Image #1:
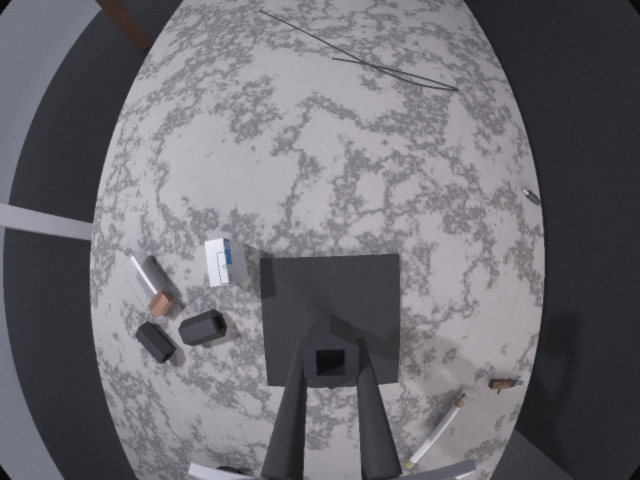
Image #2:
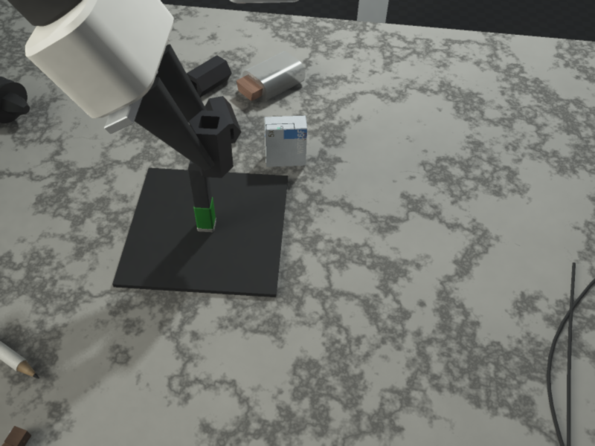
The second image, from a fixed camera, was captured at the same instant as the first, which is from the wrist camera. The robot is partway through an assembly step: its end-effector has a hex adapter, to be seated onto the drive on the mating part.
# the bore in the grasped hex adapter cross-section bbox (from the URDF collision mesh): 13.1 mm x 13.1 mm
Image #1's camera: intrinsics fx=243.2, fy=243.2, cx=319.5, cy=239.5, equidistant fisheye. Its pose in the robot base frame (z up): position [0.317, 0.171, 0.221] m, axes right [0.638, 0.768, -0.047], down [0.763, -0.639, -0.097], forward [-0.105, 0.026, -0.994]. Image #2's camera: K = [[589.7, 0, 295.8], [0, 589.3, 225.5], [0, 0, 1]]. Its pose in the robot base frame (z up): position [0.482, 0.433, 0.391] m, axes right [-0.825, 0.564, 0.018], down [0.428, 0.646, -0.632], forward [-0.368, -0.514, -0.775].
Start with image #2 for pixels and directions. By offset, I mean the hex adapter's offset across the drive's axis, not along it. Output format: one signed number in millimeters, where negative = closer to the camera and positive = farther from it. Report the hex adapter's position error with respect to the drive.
-4
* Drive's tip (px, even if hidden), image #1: (331, 355)
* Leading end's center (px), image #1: (331, 335)
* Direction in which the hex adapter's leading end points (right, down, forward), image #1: [0.05, 0.10, 0.99]
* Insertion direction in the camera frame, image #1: [0.05, 0.10, 0.99]
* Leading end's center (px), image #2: (214, 165)
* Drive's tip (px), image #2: (197, 164)
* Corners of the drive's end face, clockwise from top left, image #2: (190, 158), (207, 159), (204, 171), (187, 170)
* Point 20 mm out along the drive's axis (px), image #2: (194, 145)
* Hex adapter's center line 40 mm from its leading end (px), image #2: (209, 125)
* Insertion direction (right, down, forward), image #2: [-0.02, 0.63, 0.77]
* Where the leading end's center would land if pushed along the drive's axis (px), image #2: (214, 166)
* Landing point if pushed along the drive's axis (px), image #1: (331, 335)
